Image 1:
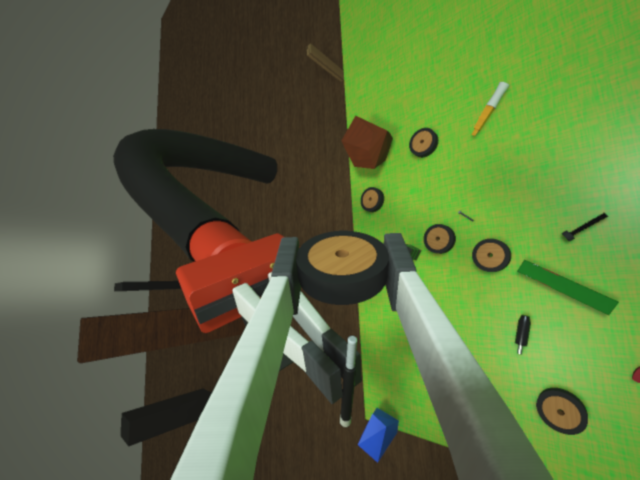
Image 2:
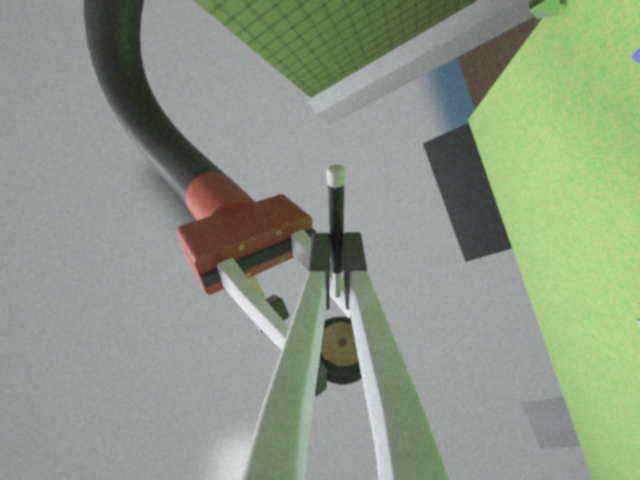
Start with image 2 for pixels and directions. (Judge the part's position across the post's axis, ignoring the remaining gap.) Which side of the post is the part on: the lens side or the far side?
the lens side
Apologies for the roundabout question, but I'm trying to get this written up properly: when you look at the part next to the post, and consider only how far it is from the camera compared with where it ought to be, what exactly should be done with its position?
Move it farther from the camera
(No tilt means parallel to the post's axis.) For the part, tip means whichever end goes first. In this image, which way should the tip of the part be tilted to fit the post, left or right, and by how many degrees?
Left, 2.7 degrees
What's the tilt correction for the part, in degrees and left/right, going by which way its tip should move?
2.7° left
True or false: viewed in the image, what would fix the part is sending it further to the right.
False
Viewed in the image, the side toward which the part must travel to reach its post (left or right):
Left
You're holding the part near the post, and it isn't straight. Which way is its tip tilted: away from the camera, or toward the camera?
away
